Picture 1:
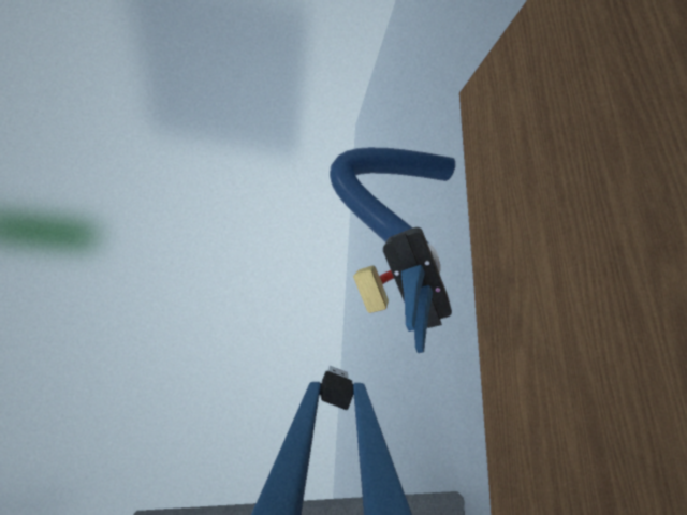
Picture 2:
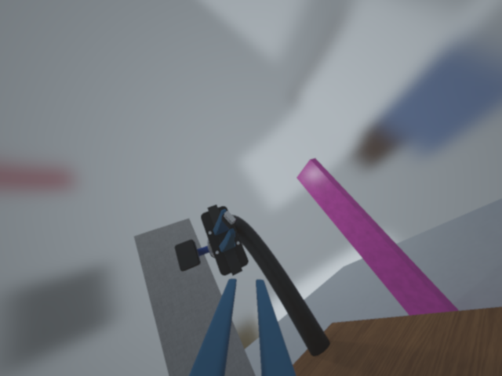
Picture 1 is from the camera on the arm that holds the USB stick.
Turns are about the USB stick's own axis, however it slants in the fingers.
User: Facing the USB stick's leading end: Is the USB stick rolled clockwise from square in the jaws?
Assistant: No
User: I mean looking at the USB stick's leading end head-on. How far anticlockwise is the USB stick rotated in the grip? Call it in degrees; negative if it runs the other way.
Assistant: 19
